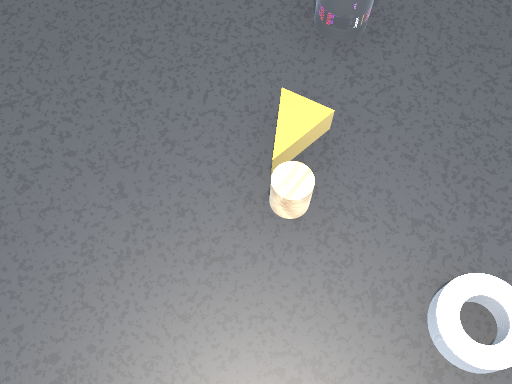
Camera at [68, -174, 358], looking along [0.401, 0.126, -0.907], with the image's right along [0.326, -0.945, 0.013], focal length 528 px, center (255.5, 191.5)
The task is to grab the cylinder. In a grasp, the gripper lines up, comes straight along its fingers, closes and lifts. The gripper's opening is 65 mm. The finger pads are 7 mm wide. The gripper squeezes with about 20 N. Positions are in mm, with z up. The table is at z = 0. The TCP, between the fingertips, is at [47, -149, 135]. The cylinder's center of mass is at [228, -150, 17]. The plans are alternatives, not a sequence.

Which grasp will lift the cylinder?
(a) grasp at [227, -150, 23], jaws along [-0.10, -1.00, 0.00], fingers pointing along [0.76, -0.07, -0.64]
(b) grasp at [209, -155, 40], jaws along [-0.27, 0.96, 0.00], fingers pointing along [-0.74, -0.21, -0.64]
(a)

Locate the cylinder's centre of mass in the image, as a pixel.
[291, 190]
